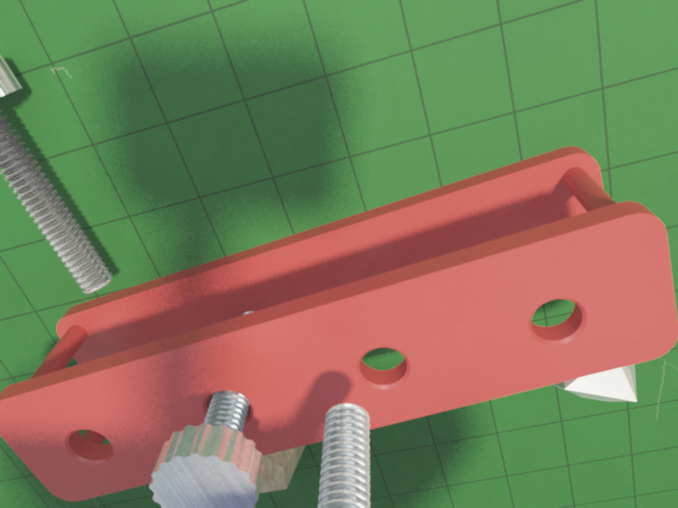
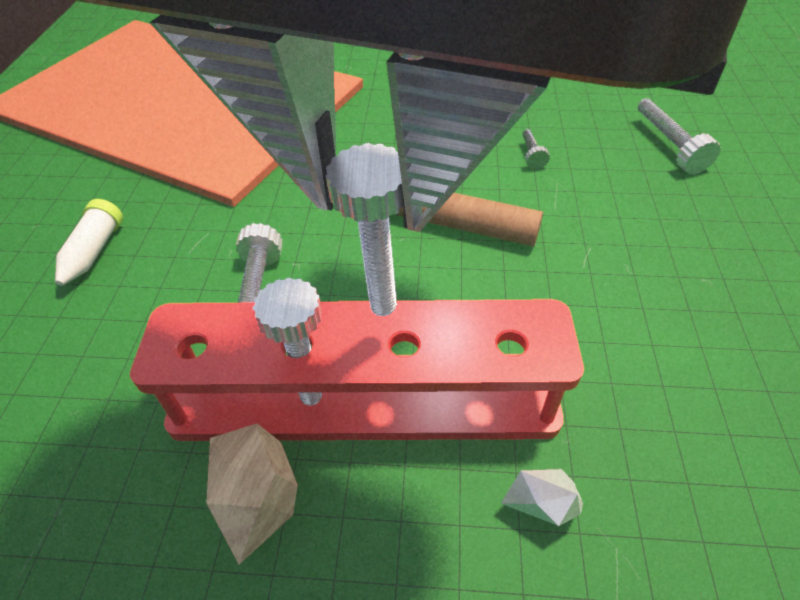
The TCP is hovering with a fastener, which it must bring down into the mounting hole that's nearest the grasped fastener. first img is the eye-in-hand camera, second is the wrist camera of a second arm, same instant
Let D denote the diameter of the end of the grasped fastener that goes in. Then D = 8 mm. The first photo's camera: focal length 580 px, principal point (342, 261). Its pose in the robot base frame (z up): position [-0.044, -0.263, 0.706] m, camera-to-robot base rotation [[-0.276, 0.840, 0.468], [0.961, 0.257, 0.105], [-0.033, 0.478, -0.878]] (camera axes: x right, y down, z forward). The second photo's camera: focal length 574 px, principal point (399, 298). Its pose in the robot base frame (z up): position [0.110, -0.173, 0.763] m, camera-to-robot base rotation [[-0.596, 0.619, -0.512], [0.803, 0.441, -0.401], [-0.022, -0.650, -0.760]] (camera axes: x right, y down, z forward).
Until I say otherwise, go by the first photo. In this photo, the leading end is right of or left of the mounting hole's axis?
Left

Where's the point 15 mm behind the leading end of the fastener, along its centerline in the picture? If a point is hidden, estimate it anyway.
(344, 492)

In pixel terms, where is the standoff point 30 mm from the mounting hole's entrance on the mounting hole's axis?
(389, 495)

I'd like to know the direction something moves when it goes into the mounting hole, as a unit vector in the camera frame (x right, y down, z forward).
[0.03, -0.48, 0.88]

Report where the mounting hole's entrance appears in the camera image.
(383, 368)

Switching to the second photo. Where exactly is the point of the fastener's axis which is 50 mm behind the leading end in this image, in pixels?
(368, 178)

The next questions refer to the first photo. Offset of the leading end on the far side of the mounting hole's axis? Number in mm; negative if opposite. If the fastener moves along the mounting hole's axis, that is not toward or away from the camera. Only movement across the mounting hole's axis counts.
-0.9

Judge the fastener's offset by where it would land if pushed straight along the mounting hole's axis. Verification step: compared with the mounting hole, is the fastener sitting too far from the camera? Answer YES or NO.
NO

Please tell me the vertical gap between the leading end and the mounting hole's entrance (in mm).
14.6 mm

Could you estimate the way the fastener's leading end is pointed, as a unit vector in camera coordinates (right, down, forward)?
[0.04, -0.53, 0.85]

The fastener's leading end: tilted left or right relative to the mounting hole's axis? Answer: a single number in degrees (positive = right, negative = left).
0

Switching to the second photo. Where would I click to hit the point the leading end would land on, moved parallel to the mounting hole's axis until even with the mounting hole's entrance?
(385, 336)

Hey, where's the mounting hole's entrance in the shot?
(404, 343)

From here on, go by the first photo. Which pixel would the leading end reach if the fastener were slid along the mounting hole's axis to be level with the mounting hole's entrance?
(349, 364)

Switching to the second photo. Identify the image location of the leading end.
(383, 306)

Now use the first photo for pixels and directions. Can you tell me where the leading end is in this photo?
(347, 417)

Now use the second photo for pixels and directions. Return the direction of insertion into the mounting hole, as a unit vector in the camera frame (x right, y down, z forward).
[0.02, 0.65, 0.76]

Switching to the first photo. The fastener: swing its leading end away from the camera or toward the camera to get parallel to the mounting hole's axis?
Away
